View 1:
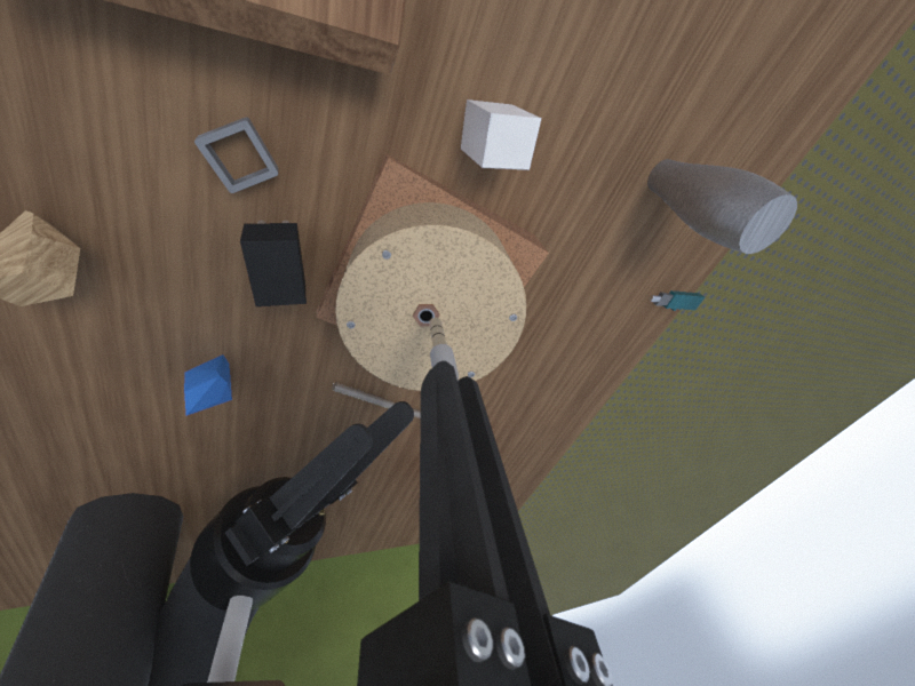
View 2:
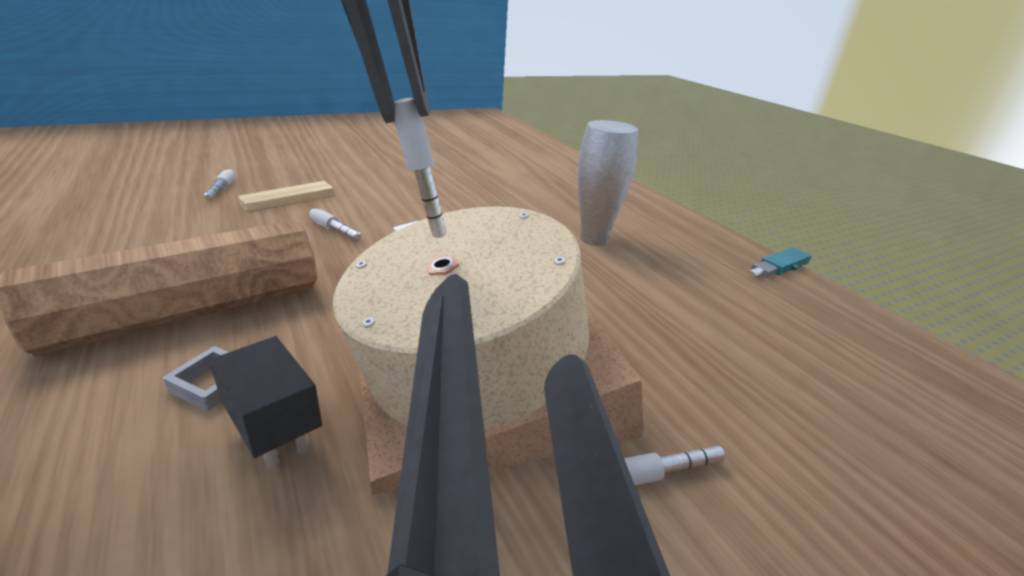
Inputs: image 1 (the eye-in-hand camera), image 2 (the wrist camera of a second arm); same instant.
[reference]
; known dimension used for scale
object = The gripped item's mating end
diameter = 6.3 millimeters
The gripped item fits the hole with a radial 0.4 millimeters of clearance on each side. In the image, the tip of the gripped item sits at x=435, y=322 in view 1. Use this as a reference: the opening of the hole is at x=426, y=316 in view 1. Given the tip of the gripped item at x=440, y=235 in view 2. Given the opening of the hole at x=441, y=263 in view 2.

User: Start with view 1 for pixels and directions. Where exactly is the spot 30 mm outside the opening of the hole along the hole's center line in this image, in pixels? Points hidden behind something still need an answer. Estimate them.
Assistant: x=428, y=348
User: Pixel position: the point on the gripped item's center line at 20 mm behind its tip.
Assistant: x=439, y=342
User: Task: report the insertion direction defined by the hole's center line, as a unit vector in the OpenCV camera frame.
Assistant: [-0.10, -0.56, 0.83]
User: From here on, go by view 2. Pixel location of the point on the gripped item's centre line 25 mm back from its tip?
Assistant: x=424, y=177
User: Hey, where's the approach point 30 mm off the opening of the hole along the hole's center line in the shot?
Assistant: x=422, y=197
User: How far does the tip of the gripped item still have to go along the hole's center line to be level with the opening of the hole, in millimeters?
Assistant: 10.3 mm
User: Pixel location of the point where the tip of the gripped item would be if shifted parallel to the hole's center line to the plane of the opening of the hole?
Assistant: x=446, y=256
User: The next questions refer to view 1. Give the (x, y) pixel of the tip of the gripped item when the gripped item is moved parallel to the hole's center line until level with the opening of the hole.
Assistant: x=434, y=312
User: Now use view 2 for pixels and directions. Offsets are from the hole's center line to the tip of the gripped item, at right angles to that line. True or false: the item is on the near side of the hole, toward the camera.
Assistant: False
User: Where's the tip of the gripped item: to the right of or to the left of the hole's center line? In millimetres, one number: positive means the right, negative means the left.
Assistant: +2.4
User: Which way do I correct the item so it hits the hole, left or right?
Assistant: left
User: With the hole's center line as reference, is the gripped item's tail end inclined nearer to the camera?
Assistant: No
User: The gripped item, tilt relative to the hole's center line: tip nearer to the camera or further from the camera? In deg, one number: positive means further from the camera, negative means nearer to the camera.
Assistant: -4
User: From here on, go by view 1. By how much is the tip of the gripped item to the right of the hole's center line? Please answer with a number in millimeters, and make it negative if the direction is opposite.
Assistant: +4.4
